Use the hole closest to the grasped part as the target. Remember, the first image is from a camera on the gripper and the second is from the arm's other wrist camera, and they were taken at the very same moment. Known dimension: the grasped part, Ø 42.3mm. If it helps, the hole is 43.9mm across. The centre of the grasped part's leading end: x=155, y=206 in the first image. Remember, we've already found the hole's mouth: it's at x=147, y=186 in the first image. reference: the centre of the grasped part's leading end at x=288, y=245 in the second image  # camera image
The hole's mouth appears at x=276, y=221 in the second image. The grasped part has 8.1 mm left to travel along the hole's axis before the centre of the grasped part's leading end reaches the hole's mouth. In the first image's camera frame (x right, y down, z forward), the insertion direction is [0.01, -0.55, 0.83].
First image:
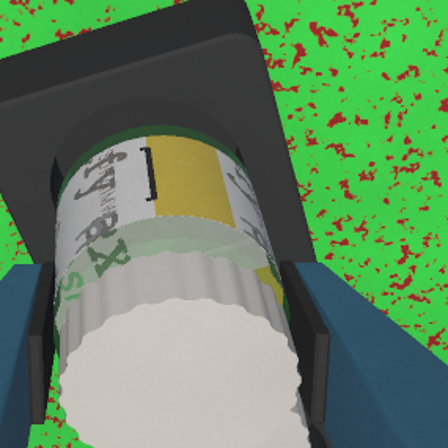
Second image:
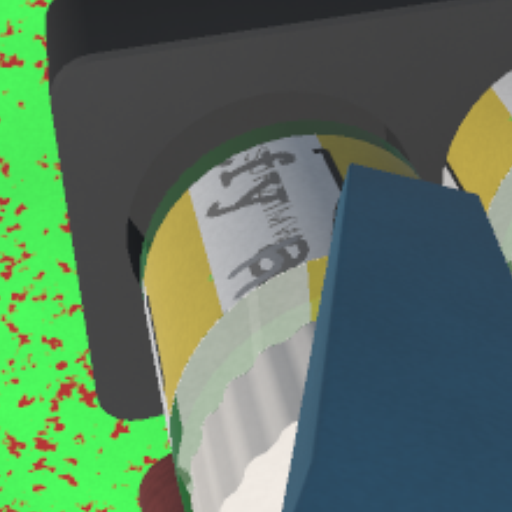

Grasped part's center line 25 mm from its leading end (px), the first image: x=164, y=279
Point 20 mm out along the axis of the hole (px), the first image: x=150, y=239
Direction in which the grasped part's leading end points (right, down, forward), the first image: [-0.03, -0.55, 0.83]
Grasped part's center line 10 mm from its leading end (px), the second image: x=304, y=286
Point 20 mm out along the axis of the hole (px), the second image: x=304, y=305
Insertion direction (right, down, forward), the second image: [-0.27, -0.38, 0.89]
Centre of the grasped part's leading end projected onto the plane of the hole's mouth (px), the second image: x=277, y=214
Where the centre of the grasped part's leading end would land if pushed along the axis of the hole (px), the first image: x=153, y=186
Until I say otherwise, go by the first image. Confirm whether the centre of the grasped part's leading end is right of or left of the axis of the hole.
Right
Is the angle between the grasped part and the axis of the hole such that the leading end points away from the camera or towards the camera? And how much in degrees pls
0°
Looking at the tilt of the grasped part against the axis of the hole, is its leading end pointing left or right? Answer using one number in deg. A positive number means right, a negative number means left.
-2
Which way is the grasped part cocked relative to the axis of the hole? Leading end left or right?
Left
